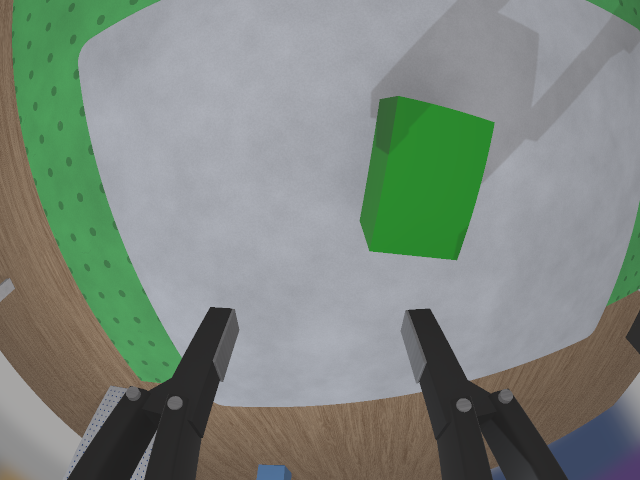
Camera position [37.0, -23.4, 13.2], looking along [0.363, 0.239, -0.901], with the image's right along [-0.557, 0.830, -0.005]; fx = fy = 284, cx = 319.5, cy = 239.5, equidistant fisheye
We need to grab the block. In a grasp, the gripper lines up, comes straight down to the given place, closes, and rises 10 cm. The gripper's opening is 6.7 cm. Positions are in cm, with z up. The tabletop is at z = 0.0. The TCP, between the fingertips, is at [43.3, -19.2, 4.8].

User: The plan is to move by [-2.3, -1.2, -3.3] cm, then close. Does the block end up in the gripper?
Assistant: No.

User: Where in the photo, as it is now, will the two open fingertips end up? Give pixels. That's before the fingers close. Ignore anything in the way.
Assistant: [252, 227] and [399, 228]

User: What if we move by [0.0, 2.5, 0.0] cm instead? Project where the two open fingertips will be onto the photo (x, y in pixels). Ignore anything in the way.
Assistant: [290, 345] and [440, 340]

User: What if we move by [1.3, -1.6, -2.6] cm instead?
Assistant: [212, 285] and [348, 288]

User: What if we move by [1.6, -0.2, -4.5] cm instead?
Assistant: [241, 281] and [361, 283]

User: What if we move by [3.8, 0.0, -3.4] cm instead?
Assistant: [225, 319] and [342, 322]

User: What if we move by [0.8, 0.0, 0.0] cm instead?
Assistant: [230, 330] and [390, 332]

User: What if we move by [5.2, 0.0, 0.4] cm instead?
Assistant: [198, 381] and [329, 391]

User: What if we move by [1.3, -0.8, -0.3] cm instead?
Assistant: [212, 323] and [368, 328]
